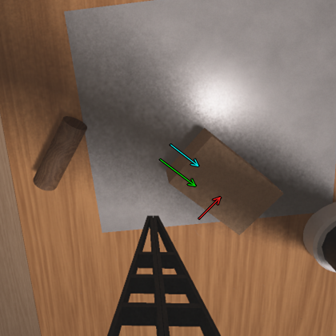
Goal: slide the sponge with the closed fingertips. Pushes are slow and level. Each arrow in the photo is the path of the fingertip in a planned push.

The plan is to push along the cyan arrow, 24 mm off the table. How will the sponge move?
It slides along with almost no turn.

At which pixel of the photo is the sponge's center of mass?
[221, 181]

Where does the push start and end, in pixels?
From [170, 144] to [198, 165]
